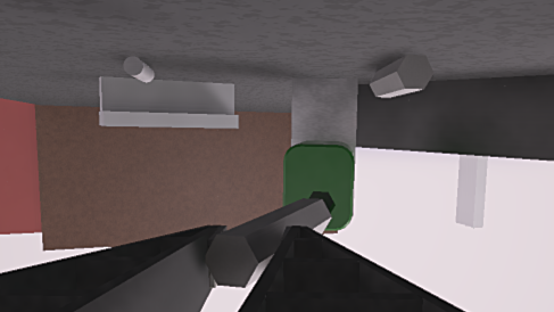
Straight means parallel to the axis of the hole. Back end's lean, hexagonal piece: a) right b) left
b
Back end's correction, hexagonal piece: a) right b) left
a
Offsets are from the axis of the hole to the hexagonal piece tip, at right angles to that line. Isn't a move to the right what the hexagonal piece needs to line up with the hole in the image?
No
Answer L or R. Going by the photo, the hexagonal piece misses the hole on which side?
R
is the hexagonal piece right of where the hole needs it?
yes
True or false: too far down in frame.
False
